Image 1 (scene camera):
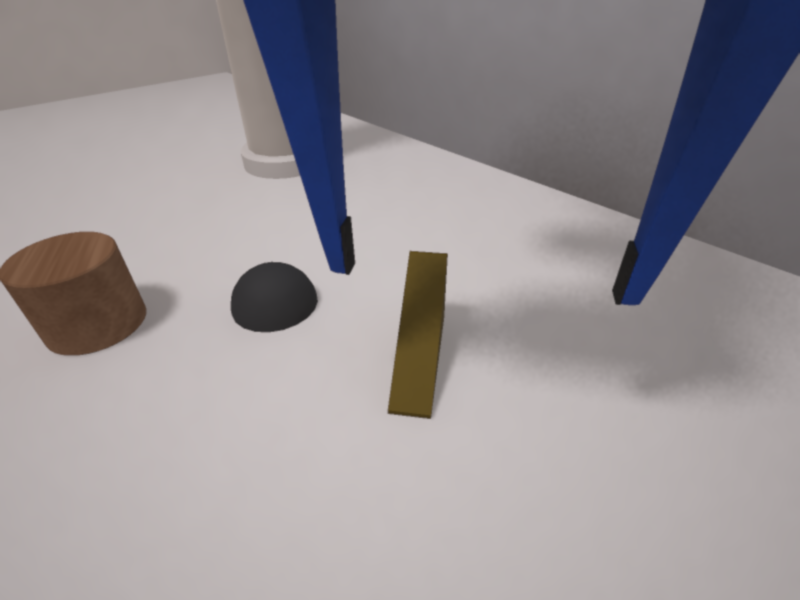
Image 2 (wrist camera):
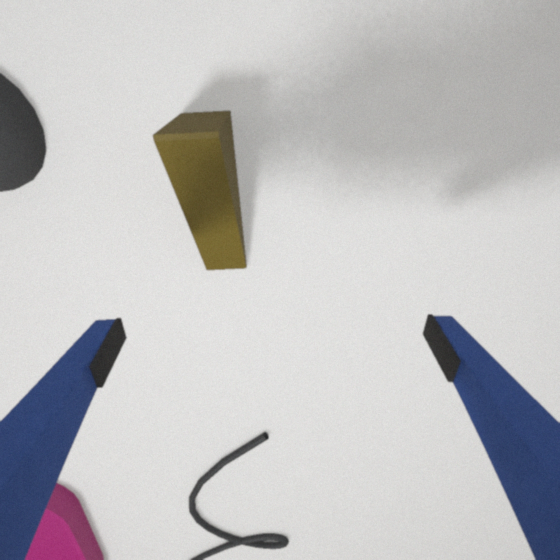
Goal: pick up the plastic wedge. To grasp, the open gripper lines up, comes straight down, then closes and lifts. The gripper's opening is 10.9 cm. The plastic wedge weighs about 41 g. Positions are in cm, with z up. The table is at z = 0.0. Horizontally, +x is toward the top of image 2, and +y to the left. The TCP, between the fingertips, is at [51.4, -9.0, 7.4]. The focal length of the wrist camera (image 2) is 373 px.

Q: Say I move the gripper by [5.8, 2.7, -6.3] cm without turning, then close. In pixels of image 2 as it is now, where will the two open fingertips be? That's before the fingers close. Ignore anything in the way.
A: [77, 123] and [336, 123]

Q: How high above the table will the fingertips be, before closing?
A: 1.0 cm

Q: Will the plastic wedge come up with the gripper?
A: Yes.

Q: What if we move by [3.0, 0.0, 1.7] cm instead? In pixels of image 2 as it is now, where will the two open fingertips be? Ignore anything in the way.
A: [80, 281] and [467, 278]

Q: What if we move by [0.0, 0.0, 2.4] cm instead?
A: [98, 378] and [451, 373]
